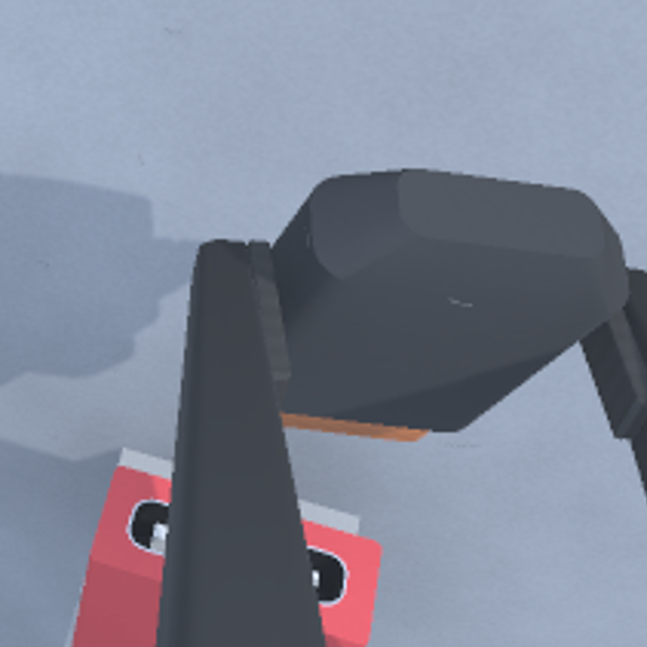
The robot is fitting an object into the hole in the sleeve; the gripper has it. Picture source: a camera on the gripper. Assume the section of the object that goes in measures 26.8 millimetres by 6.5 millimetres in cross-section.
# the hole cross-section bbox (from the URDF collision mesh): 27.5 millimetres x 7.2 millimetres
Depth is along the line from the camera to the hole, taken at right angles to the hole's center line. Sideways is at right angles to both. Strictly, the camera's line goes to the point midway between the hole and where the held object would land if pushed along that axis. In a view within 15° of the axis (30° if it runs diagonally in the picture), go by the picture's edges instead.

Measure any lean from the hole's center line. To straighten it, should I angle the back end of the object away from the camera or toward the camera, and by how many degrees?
Away from the camera, 11 degrees
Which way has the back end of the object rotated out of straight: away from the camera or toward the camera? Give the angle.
Toward the camera, 11°
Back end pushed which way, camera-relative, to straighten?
Away from the camera.
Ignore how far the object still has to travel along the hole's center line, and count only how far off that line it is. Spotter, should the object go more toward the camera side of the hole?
Yes
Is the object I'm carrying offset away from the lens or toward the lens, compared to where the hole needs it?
It's offset away from the lens.
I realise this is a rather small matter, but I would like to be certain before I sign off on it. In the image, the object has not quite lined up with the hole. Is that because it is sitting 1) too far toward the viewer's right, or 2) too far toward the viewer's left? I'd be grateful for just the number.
1
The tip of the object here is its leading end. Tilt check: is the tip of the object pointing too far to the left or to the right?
left
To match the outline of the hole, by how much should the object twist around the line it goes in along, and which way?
Clockwise, 16°.
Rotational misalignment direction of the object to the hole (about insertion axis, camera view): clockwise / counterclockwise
counterclockwise
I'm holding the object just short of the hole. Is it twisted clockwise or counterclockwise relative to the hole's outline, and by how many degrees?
Counterclockwise, 16 degrees.
